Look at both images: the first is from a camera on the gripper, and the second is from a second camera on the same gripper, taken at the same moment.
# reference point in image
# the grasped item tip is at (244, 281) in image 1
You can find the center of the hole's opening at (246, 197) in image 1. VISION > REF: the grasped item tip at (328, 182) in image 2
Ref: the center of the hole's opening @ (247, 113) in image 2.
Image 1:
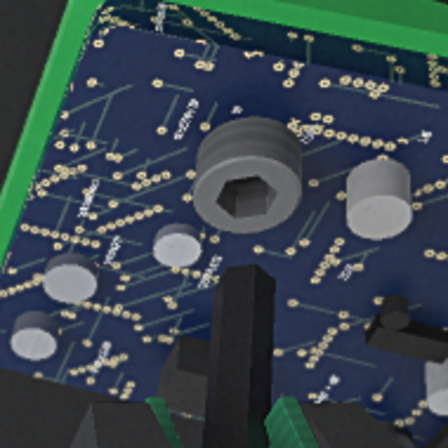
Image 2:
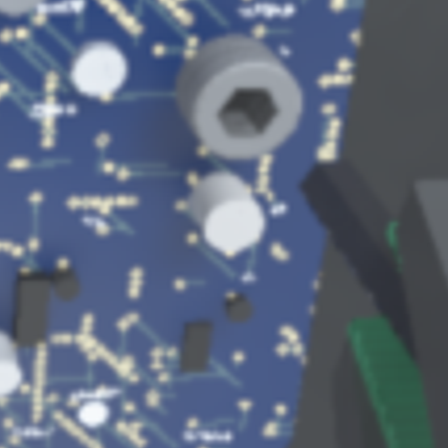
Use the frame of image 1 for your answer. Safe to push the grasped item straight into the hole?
Not yet. Move the grasped item 3 mm away from the camera. Then push it straight in.
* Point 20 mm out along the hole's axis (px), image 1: (240, 297)
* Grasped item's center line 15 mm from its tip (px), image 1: (239, 367)
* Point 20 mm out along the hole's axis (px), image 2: (300, 187)
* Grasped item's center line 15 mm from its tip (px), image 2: (375, 249)
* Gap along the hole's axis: 20 mm
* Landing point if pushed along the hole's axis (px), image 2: (272, 107)
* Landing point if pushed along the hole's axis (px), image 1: (250, 180)
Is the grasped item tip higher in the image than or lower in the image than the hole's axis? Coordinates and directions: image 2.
Higher
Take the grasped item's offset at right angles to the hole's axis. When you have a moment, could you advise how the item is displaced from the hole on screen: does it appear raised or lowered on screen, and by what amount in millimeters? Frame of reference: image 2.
Raised, 1 mm
